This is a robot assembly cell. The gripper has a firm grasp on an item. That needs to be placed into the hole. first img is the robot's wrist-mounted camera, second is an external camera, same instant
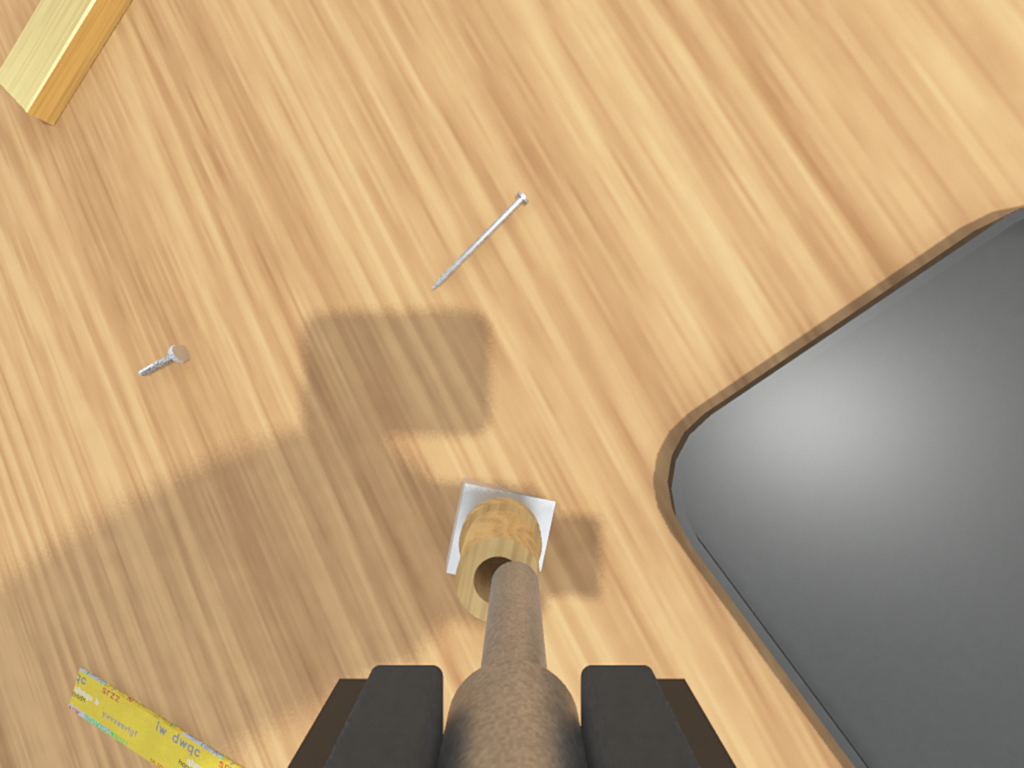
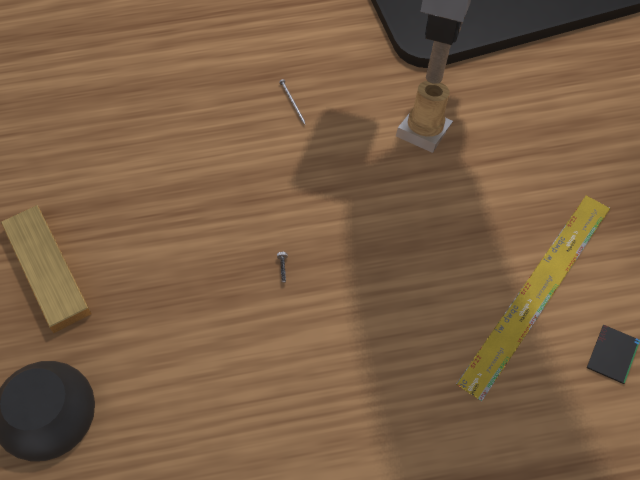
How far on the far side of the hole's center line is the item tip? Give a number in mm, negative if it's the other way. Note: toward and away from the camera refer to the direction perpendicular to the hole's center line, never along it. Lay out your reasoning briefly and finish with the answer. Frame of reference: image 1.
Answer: Image 1: tip at (515, 584), hole at (498, 580)
Image 2: tip at (434, 78), hole at (433, 90)
Let g be the gap along the axis, d the offset away from image 1's camera, and s the offset to the right in image 1
s ≈ 4.3 mm
In image 1 it looks 0.7 mm out along the axis: 0.42 g + 0.91 d - 0.04 s = 0.7
In image 2 it looks 8.3 mm out along the axis: 0.79 g - 0.07 d + 0.61 s = 8.3
Solving: g = 7.0 mm, d = -2.3 mm
Answer: -2.3
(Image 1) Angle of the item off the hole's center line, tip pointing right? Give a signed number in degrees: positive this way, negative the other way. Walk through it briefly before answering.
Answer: Tip at (515, 584)
30 mm back along its center line: (513, 663)
If it were straight, that would be at (516, 663)
The difference has a component of 2.3 px left
At about 5.64 px/mm, that's 2.3 / 5.64 = 0.4 mm
Its tail end leans asin(0.4 / 30) = 1° that way, so its tip points right
Answer: 1
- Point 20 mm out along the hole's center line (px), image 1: (495, 623)
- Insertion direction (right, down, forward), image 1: [0.00, -0.02, 1.00]
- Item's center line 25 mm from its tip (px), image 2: (440, 49)
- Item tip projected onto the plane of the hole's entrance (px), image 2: (432, 86)
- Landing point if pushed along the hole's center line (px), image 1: (514, 572)
